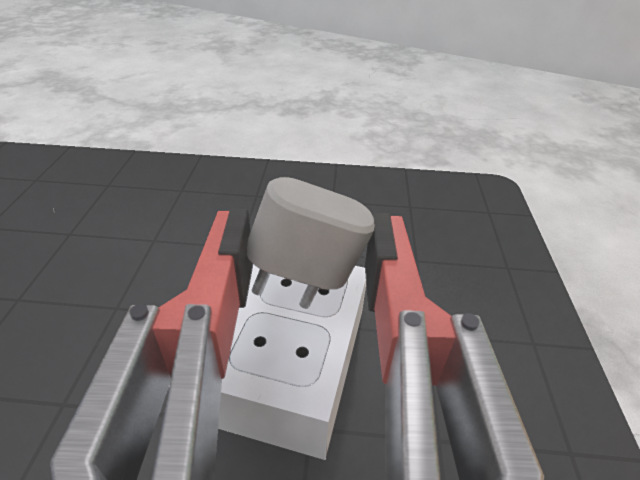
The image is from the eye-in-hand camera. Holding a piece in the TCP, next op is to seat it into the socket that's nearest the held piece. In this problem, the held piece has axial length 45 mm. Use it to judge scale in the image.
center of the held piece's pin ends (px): (280, 299)
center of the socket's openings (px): (280, 346)
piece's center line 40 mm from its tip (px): (318, 214)
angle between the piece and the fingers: 98°
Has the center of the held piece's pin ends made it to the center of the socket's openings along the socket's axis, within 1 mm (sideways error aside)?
no
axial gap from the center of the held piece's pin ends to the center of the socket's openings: 30 mm
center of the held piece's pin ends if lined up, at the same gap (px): (278, 300)
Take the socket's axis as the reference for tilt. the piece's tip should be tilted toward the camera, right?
no
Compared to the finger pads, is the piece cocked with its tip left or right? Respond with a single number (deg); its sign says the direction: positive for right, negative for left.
-20
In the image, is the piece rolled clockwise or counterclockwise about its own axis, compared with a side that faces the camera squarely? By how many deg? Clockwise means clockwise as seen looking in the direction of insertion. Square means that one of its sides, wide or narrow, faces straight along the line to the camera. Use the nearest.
counterclockwise, 13°
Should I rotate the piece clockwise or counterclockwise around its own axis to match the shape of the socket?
clockwise
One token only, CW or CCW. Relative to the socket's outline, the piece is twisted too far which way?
CCW
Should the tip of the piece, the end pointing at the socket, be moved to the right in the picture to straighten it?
Yes
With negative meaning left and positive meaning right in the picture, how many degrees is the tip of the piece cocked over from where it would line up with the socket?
-21°
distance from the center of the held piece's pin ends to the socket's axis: 1 mm
